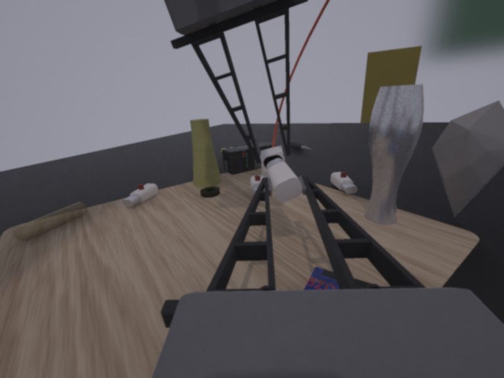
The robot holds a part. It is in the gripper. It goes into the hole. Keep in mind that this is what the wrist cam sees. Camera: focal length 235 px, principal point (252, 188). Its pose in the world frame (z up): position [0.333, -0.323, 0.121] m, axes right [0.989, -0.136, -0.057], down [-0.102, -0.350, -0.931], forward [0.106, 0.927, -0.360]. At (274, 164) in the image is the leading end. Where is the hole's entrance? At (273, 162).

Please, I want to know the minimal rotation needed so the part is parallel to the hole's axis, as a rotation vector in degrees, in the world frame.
[-5, 2, -12]
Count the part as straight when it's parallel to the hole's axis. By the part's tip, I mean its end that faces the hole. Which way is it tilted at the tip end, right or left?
left
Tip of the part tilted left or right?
Left
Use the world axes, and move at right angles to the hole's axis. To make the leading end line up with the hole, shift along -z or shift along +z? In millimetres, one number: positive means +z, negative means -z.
-1.0
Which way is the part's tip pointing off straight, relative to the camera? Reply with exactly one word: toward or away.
toward
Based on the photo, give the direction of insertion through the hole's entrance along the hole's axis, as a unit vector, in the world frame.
[0.22, 0.97, 0.06]
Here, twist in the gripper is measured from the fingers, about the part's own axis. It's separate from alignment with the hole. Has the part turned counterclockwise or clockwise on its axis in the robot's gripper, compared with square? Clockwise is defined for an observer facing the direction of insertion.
counterclockwise
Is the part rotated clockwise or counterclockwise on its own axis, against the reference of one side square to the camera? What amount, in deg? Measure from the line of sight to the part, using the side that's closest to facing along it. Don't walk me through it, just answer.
clockwise, 4°
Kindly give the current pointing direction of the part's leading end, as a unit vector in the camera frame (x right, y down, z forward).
[-0.13, -0.49, 0.86]
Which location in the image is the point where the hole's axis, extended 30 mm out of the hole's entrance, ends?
(273, 173)
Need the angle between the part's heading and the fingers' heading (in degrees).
10°
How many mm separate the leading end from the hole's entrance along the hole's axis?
Can't tell exactly from this far: roughly 0 to 23 mm. A closer look would help.
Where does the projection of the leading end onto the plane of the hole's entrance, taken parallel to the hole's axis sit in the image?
(274, 161)
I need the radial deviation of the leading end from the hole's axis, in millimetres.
1.8 mm
